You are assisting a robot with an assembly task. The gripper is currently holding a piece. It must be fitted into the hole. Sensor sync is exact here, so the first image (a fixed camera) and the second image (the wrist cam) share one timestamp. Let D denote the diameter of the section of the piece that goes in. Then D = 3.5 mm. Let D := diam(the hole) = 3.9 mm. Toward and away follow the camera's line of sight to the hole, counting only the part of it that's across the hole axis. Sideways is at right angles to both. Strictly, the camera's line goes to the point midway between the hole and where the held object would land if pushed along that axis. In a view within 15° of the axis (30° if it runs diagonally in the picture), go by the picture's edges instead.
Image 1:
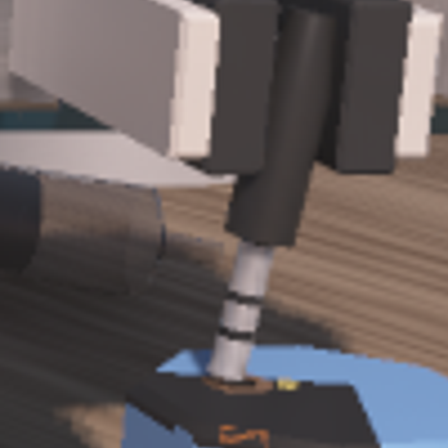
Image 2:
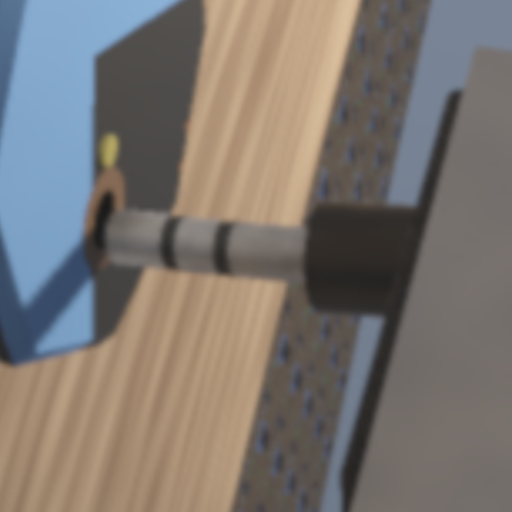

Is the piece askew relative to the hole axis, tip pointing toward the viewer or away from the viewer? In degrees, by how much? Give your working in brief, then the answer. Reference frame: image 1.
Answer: If it were straight, the piece would be seen about 75° from end-on
It's seen about 79° from end-on
Its rear end leans 79 - 75 = 4° away from the viewer, so its tip points toward the viewer
Answer: toward, 4 degrees
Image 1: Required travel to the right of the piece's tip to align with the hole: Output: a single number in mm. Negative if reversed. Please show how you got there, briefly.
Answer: Tip at [225, 379], hole at [237, 382]
Gap along the axis ≈ 0.3 mm
Pushed straight in, it lands at [224, 383]
Its miss has a component of 12.8 px to the left
Scale that way ≈ 10.48 px/mm
Offset = 12.8 / 10.48 = 1.2 mm
Answer: +1.2
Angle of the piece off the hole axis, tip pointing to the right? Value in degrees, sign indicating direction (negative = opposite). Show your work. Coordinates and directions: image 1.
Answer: Tip at [225, 379]
30 mm back along its center line: [299, 70]
If it were straight, that would be at [255, 66]
The difference has a component of 44.2 px to the right
At about 10.82 px/mm, that's 44.2 / 10.82 = 4.1 mm
Its rear end leans asin(4.1 / 30) = 8° that way, so its tip points to the left
Answer: -8
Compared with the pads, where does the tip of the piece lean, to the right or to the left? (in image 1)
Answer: left
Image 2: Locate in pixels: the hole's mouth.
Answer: [103, 219]
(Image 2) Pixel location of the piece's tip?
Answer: [111, 235]
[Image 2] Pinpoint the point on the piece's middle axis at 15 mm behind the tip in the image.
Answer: [337, 257]
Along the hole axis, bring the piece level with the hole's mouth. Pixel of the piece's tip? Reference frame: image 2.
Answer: [106, 234]
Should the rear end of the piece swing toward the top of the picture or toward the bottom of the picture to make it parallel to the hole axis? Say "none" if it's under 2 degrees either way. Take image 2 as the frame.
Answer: down
